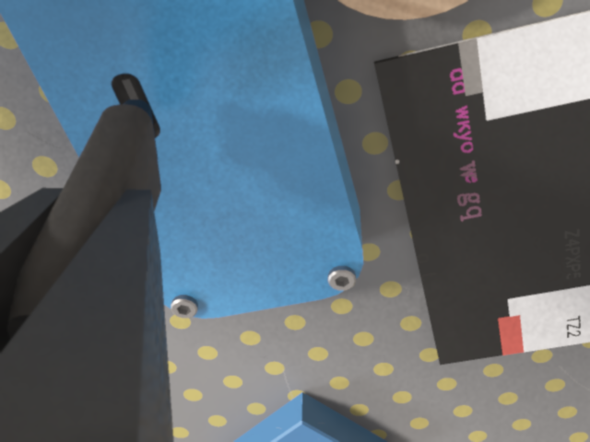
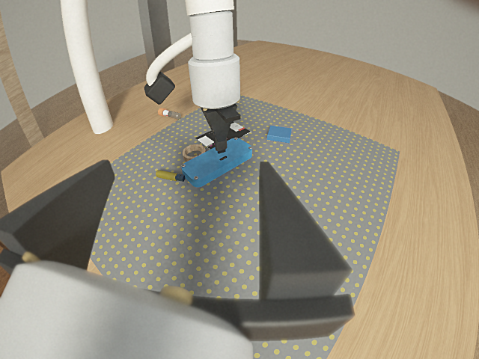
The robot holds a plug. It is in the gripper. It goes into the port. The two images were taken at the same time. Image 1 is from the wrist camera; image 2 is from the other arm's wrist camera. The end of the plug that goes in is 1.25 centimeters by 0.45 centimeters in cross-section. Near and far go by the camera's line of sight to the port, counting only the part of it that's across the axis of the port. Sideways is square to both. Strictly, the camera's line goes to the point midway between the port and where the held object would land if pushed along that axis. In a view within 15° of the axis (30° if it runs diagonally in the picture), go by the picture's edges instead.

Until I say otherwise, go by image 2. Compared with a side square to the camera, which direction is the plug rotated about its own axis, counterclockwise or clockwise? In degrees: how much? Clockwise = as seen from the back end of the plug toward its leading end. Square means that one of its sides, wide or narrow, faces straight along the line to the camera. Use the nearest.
Can't tell exactly from this view: probably between 16.0 degrees clockwise and 29.0 degrees counterclockwise. I'd look again from closer, or from another side.
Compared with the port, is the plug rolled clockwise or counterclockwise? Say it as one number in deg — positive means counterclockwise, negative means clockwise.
-15.5
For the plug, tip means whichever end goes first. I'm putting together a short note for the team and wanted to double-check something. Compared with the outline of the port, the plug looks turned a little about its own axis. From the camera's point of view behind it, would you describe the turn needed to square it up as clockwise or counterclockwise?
Counterclockwise
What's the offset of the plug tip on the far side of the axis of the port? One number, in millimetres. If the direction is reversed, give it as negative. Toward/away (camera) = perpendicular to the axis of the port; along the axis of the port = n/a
2.5
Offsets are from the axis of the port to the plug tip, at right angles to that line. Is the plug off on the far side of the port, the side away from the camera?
Yes
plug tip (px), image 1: (140, 133)
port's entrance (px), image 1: (136, 107)
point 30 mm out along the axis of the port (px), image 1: (90, 211)
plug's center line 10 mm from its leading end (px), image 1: (127, 167)
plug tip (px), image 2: (221, 152)
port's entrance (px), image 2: (223, 158)
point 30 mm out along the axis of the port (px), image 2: (221, 141)
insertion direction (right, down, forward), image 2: [0.01, 0.73, 0.68]
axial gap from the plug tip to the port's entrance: 9.8 mm
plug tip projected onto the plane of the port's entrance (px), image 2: (222, 157)
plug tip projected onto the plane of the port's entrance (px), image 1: (152, 104)
